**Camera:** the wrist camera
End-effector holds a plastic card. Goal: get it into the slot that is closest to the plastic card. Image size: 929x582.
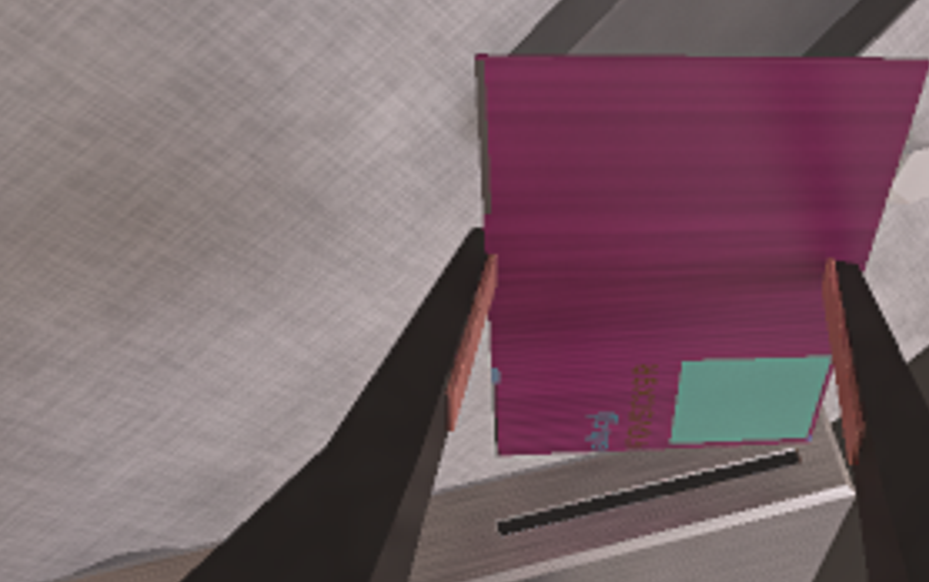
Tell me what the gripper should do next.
Tilt the plastic card's back end 8° nearer to the camera, pivoting on its tip. Roll it 10° anticlockwise, as seen from its back end. Shift the plastic card 3 mm nearer to the camera. Then slide it straight in.

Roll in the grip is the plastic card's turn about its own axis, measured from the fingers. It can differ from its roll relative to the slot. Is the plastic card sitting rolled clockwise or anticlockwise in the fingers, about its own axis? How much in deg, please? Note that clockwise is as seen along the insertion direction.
anticlockwise, 8°

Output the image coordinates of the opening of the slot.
[652, 491]

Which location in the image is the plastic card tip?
[655, 447]

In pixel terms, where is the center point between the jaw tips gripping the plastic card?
[665, 258]

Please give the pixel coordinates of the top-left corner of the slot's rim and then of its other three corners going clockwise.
[496, 521], [795, 449], [800, 461], [499, 535]

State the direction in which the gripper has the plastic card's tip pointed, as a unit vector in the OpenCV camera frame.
[-0.10, 0.68, 0.73]

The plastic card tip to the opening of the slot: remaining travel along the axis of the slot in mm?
13 mm

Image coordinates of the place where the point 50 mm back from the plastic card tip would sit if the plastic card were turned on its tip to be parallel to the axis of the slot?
[671, 300]

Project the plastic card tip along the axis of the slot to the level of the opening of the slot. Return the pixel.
[652, 477]
